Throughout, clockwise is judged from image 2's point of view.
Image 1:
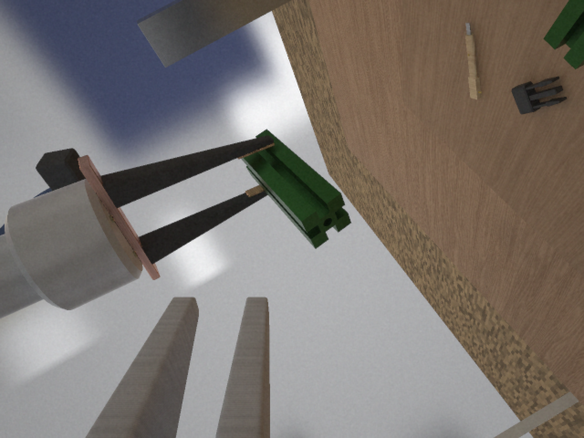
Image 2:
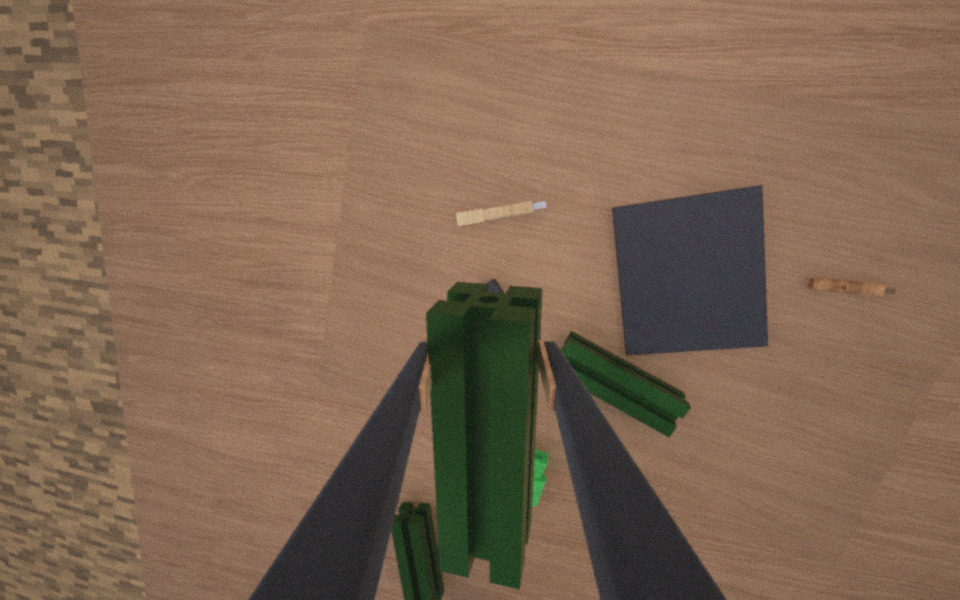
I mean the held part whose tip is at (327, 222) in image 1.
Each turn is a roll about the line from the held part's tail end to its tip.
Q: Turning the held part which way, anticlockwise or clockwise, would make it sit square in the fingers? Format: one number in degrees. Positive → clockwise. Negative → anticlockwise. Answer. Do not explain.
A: -13
